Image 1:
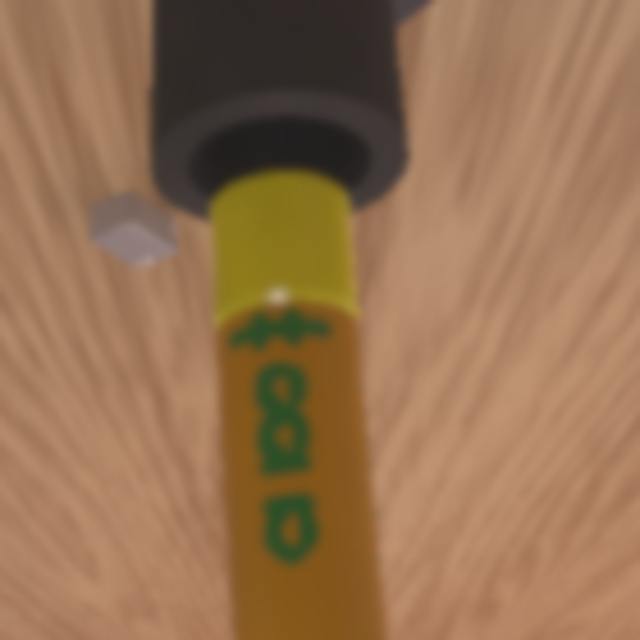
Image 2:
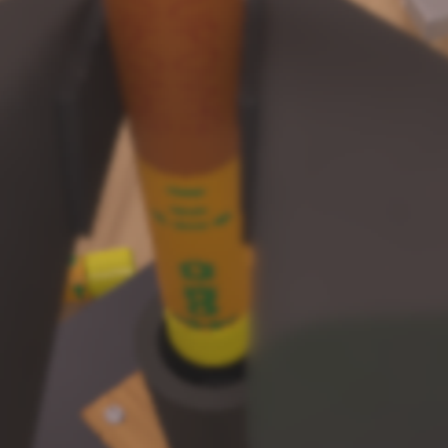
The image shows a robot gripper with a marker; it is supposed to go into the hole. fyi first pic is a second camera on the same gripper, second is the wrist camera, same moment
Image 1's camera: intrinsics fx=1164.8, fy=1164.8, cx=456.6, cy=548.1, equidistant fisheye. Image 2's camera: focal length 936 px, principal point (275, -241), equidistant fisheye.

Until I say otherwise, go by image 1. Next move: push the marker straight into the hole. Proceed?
Yes. It's lined up and straight, so push it straight in.
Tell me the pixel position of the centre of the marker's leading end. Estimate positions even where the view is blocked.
(279, 201)
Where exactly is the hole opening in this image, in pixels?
(280, 167)
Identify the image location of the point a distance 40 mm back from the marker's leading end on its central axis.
(307, 601)
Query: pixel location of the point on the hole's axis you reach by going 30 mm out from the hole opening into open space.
(298, 449)
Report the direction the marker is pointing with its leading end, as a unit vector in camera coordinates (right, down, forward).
[-0.11, -0.97, 0.22]
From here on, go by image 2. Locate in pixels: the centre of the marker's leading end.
(213, 329)
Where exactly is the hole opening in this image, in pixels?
(212, 339)
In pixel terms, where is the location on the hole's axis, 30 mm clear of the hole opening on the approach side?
(201, 259)
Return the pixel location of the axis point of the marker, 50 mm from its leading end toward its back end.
(192, 168)
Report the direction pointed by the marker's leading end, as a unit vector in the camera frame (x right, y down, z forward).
[0.00, 0.86, 0.51]
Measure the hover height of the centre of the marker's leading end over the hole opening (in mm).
4 mm
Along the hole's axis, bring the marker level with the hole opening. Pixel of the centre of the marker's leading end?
(214, 338)
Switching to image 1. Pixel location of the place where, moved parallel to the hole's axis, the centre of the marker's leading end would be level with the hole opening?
(277, 168)
